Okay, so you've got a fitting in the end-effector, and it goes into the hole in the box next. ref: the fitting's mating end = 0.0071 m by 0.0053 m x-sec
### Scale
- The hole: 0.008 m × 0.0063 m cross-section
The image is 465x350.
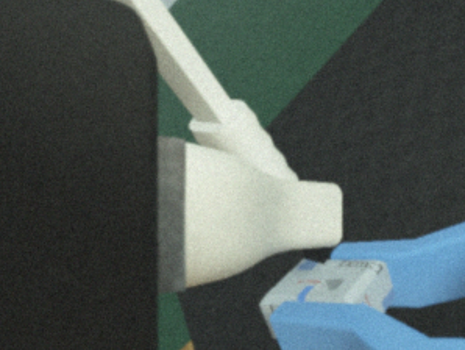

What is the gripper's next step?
Swing the fitting's tail end 13.1° to the right and 17.7° away from the viewer, pivoting on its leading end. Turn it 12.6° anticlockwise, as seen from its tail end. Then guide it straight in.
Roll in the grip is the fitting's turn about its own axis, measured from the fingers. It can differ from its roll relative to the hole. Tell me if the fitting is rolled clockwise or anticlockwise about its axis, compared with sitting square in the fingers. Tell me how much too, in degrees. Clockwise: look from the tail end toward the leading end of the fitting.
Unclear from this view: somewhere between 34.0° clockwise and 2.0° clockwise. A closer look or another angle would help.
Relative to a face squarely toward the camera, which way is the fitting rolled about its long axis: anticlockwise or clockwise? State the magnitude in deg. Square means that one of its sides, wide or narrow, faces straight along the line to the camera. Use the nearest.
Unclear from this view: somewhere between 12.0° anticlockwise and 44.0° anticlockwise. A closer look or another angle would help.
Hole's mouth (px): (330, 283)
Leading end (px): (320, 256)
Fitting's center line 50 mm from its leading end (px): (229, 132)
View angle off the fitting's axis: 49.0°
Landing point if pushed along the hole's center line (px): (330, 283)
